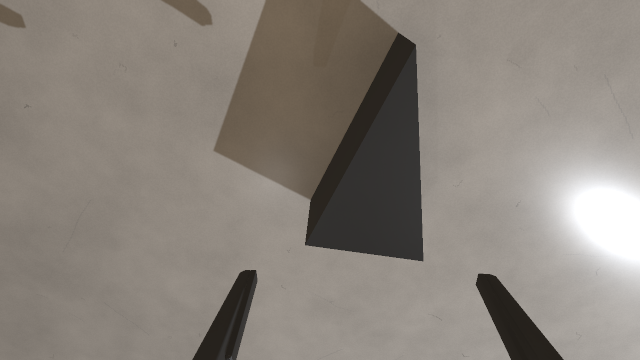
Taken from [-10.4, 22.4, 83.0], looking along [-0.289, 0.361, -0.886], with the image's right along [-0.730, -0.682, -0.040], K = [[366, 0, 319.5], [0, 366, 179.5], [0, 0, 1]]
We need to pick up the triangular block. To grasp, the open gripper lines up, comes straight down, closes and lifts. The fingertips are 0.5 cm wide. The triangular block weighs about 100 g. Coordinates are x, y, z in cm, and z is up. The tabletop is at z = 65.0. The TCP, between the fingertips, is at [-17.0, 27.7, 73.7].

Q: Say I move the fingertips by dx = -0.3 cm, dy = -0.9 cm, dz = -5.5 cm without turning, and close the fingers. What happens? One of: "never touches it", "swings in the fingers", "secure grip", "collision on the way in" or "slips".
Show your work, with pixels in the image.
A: Open fingertips: [297, 185] and [456, 186]
Their height above the table: 3.3 cm
Way in: clear.
The fingers overlap it by 0.9 cm from their tips.
Width at the pads: 3.9 cm
Once gripped, the pads press on it about 15° from head-on.
Weight: about 100 g
Center of mass: [374, 174], 0.1 cm horizontally from the middle of where it's gripped
The pads can hold that.
Answer: secure grip

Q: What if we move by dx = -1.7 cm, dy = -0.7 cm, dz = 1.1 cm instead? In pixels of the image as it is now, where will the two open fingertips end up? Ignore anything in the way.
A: [307, 315] and [543, 320]

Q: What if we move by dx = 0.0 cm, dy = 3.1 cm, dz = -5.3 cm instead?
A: [238, 235] and [385, 236]

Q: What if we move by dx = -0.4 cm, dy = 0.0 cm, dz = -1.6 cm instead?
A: [273, 251] and [468, 253]

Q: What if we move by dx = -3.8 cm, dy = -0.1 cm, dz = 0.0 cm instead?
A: [341, 330] and [544, 334]
